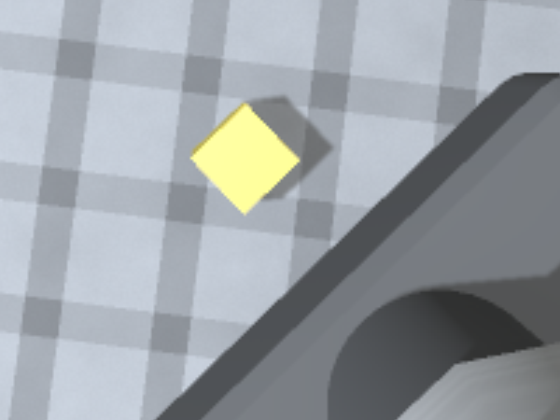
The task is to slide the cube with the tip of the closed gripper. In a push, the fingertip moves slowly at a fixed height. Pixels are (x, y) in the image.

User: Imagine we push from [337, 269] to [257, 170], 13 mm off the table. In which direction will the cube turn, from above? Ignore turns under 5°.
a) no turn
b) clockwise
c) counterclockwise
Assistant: a
